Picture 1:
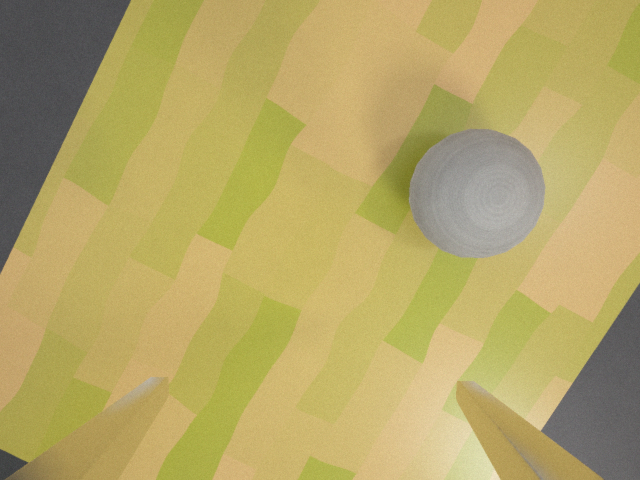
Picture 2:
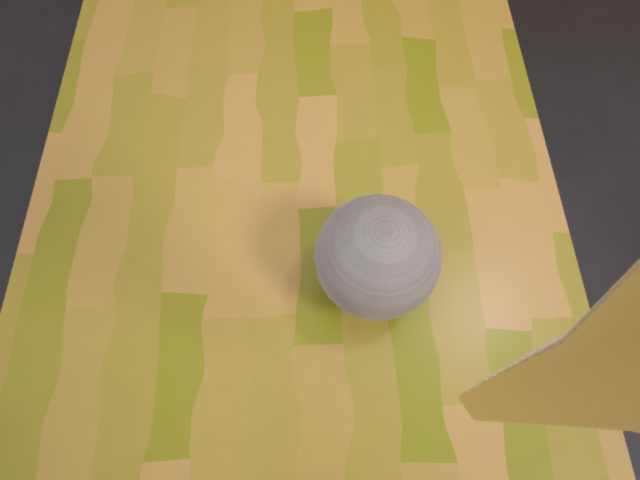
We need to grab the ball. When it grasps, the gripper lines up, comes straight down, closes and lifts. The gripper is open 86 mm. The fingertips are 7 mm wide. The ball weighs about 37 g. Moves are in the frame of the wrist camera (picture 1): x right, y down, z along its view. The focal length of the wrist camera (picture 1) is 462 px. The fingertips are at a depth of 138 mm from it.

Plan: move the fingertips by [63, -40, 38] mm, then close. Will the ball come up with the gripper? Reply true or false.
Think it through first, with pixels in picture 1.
Open fingertips: [367, 248] and [592, 252]
Their height above the table: 30 mm
Way in: clear.
The fingers overlap it by 12 mm from their tips.
They meet a corner or a slope.
That's too steep for friction to hold.
Answer: false

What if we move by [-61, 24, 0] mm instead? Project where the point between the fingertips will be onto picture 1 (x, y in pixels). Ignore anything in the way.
[108, 466]

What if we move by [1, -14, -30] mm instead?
[316, 367]

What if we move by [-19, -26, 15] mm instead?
[255, 293]

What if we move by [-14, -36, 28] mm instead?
[275, 263]

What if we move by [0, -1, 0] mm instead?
[313, 382]

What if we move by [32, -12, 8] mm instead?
[413, 341]
